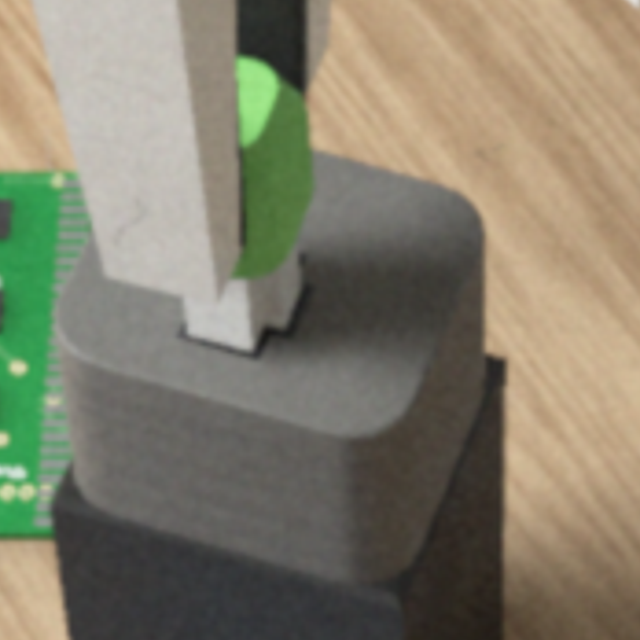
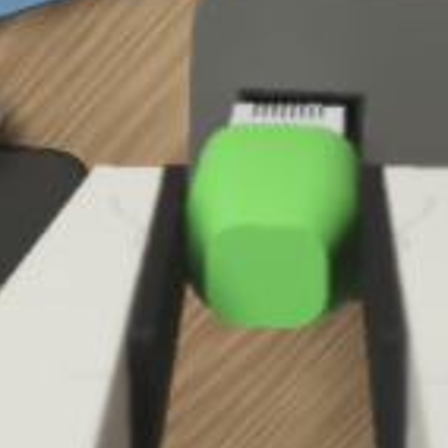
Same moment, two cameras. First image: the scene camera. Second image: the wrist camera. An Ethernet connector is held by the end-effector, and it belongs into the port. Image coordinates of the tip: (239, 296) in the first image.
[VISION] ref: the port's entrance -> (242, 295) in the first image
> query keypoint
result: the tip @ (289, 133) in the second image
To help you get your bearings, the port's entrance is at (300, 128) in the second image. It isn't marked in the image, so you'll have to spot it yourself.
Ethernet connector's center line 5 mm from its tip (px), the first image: (236, 268)
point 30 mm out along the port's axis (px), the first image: (229, 110)
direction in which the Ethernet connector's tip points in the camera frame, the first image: [-0.02, 0.56, 0.83]
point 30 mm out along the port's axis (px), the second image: (295, 252)
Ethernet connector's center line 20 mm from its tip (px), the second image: (276, 211)
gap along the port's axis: 1.4 mm
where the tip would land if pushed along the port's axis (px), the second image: (289, 128)
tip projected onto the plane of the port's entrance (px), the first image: (240, 305)
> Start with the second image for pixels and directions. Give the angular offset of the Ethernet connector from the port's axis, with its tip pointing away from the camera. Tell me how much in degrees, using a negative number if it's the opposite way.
0
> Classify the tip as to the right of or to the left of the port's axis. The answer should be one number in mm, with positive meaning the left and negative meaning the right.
+1.1
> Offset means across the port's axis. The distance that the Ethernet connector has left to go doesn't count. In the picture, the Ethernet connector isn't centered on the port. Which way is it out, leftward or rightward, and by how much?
Leftward, 1.1 mm
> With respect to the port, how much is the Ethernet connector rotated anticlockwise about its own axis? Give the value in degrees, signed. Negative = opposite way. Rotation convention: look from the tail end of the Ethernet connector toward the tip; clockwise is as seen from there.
+2
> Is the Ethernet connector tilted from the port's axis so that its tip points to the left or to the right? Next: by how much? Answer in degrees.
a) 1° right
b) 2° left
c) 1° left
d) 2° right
d
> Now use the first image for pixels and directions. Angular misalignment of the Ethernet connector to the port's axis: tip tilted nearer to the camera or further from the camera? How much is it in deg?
2° further
